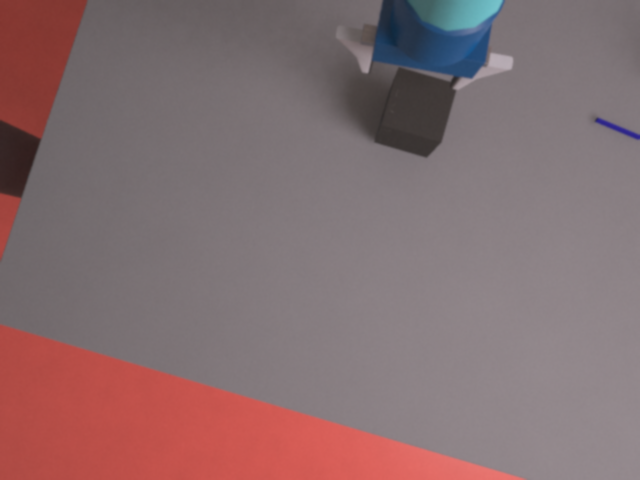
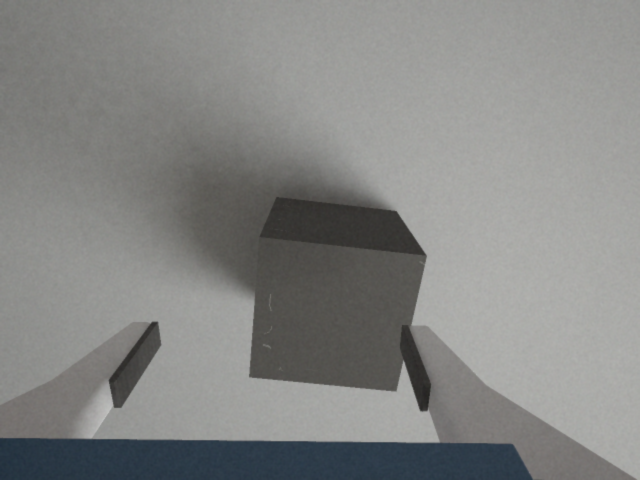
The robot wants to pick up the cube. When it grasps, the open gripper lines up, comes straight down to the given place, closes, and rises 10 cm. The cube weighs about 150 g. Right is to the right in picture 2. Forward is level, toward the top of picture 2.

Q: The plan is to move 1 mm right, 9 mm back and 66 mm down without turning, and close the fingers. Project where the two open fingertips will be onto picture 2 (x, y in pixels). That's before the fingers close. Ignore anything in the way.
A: (220, 267) and (372, 270)

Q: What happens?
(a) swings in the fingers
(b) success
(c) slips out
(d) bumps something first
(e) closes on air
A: d
